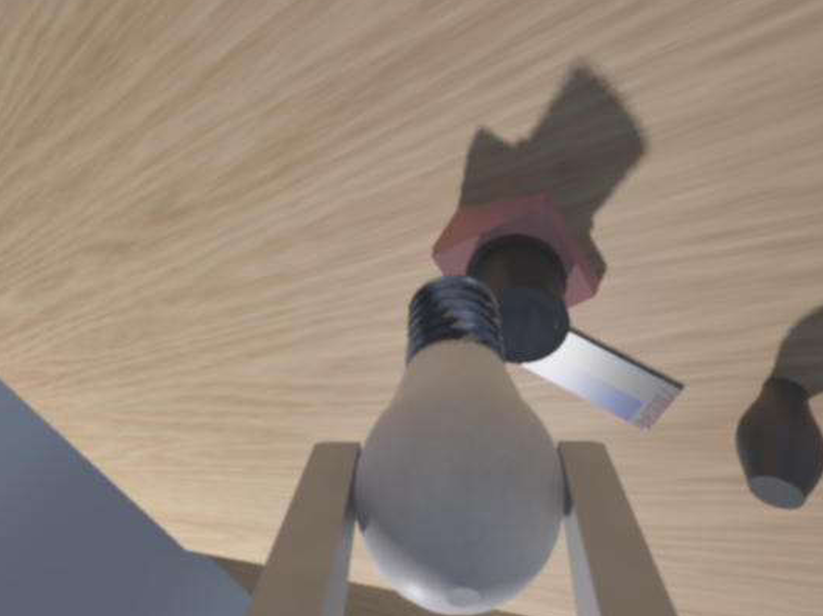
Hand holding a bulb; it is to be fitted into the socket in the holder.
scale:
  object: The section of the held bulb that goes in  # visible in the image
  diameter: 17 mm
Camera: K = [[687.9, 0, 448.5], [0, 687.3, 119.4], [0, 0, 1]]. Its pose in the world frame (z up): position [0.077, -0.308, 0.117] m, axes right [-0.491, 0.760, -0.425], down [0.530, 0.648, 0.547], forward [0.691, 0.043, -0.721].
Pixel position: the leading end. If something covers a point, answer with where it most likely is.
(453,307)
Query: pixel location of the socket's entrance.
(522,327)
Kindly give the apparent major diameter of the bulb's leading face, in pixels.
83 px
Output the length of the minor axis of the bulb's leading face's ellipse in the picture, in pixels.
63 px
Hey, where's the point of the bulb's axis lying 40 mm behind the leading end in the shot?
(460,518)
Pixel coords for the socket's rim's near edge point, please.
(520,298)
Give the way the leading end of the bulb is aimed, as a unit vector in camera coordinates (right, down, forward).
[-0.02, -0.46, 0.89]
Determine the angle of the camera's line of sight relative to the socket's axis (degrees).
39°
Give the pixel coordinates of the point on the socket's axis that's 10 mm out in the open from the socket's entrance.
(526,354)
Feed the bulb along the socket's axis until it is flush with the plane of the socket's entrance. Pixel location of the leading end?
(452,207)
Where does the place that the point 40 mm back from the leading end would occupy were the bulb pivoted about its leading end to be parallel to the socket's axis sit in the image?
(455,497)
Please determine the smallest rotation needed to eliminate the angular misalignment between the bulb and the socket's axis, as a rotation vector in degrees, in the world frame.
[4, -4, 3]
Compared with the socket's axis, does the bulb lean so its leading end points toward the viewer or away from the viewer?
Toward
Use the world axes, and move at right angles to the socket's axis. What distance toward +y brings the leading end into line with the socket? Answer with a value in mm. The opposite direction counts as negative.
+35.0
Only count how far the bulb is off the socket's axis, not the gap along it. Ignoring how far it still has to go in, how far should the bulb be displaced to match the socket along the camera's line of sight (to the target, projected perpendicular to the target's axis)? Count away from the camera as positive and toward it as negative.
+36.2 mm
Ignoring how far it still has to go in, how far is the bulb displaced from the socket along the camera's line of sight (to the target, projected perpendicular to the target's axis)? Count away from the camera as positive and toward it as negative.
-36.2 mm
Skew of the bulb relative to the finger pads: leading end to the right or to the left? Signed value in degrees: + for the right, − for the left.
-1
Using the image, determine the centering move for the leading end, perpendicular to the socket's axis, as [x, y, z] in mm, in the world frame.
[17.0, 35.0, 0.7]
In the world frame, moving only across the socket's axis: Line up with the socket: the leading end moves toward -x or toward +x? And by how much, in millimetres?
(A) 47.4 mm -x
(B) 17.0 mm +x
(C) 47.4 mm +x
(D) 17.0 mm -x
B
